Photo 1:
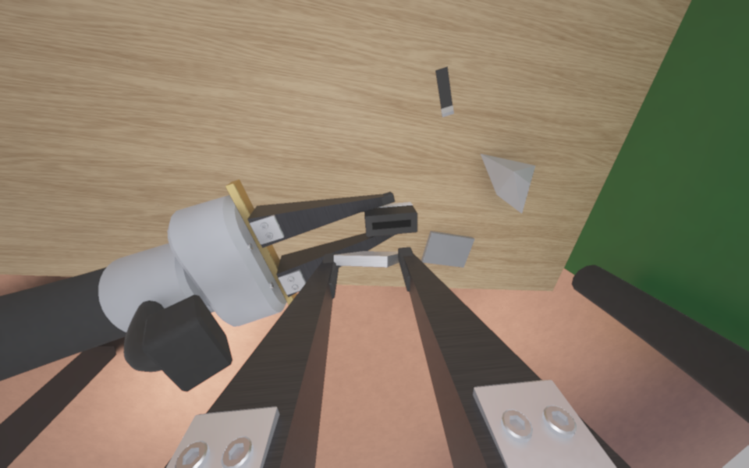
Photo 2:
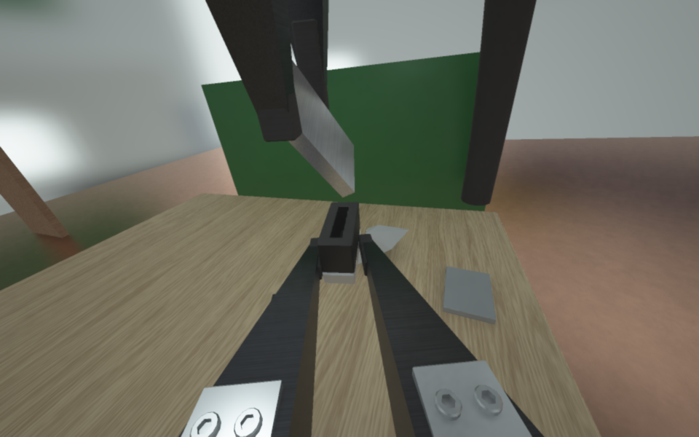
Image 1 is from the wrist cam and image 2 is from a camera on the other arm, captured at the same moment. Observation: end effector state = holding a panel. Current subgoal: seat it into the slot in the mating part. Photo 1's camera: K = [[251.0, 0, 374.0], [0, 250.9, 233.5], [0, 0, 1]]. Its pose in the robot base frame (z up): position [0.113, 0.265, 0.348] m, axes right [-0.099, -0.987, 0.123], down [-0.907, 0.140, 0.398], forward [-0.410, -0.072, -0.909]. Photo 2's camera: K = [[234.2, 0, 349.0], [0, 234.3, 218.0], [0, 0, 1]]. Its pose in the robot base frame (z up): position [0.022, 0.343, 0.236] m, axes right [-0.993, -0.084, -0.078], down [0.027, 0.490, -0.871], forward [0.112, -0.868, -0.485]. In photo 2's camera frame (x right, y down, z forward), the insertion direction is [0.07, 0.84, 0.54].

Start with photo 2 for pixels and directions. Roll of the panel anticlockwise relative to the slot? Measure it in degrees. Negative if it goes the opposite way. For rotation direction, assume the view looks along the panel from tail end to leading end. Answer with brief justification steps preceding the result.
Across its leading end, its midline runs from (343, 172) to (354, 167)
Matched to the slot, that would run from (343, 172) to (354, 167)
So it's rolled about 0°
=> 0
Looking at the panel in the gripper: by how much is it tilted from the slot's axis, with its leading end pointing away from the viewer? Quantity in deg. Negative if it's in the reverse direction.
17
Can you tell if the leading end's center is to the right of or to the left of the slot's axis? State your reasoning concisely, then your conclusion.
Leading end at (348, 169), slot at (340, 220)
Gap along the axis ≈ 31.1 mm
Pushed straight in, it lands at (353, 230)
Its miss has a component of 12.4 px to the right
Scale that way ≈ 1.99 px/mm
Offset = 12.4 / 1.99 = 6.2 mm
=> right
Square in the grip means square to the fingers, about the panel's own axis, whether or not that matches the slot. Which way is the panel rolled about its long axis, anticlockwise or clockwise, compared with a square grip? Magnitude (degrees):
clockwise, 5°
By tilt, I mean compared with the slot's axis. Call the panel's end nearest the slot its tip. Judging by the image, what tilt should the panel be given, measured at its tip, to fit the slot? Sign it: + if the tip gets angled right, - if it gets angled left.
-29°
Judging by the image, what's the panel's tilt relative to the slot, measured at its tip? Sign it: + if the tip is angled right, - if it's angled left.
29°
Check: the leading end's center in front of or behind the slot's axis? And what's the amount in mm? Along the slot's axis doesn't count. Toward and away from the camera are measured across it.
in front, 10.2 mm
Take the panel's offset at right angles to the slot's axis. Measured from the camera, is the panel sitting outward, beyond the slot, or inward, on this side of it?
Inward
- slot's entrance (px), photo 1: (391, 224)
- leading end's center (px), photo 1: (384, 255)
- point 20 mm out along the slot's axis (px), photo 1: (395, 236)
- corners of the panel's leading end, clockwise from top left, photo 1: (363, 251), (405, 251), (405, 260), (363, 259)
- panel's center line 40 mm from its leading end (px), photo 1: (361, 260)
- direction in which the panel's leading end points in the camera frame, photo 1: [0.32, 0.02, 0.95]
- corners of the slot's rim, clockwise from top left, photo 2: (338, 206), (348, 206), (341, 237), (329, 237)
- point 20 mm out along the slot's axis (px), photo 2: (336, 185)
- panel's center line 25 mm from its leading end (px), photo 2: (309, 121)
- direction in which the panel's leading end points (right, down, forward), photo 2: [0.53, 0.51, 0.68]
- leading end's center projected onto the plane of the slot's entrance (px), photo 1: (380, 235)
